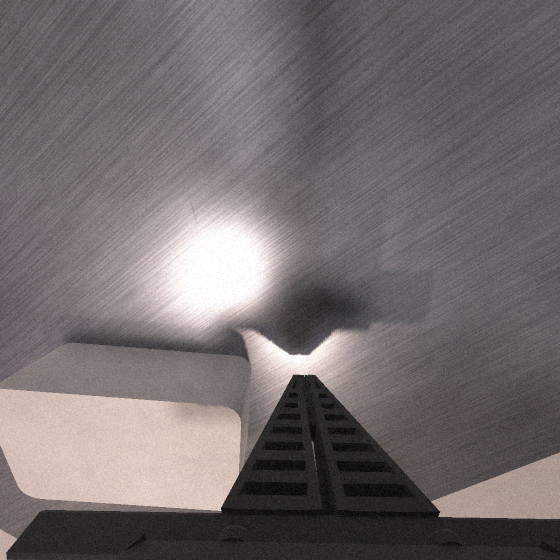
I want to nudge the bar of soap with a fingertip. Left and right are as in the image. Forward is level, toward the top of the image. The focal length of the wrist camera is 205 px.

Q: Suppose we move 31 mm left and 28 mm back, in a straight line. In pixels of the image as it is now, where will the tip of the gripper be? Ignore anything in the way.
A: [233, 430]

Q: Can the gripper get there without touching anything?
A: No.

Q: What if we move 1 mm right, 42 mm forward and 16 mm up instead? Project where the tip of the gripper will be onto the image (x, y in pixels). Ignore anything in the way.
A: [320, 301]
